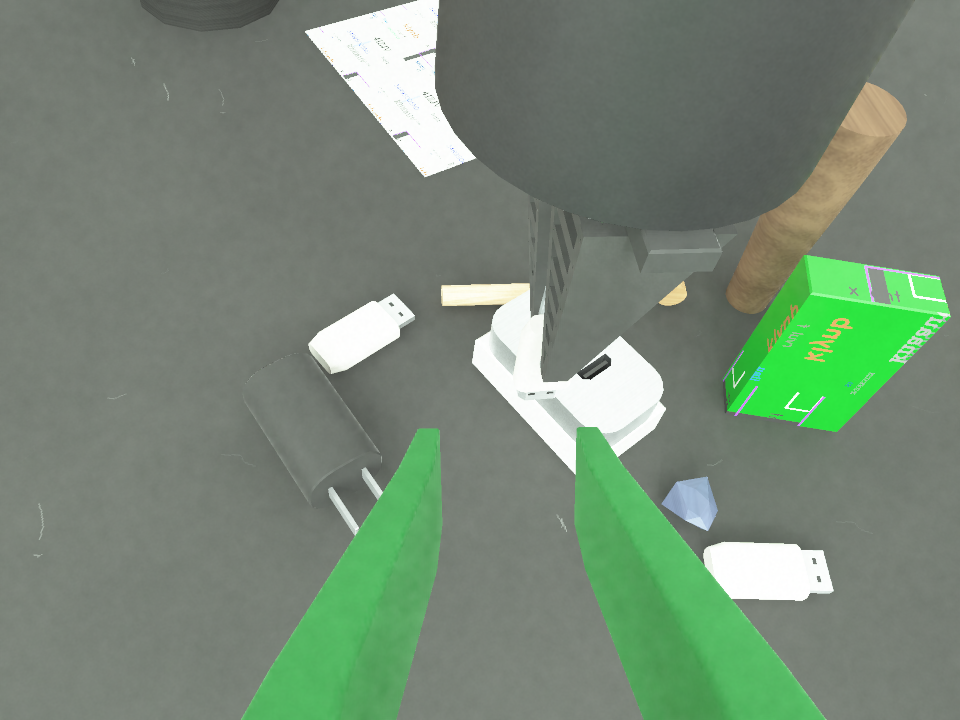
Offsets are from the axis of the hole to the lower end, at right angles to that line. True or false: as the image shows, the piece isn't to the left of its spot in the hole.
False
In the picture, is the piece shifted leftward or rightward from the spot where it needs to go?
It's shifted leftward.
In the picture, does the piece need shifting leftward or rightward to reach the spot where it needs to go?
It needs shifting rightward.
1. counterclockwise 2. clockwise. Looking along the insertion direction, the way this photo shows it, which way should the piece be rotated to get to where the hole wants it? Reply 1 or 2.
1
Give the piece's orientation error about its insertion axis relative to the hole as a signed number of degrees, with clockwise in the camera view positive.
31.8°
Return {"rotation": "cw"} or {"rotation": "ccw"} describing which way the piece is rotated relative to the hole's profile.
{"rotation": "cw"}
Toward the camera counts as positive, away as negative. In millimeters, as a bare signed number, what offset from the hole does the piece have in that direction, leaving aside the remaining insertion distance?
22.5
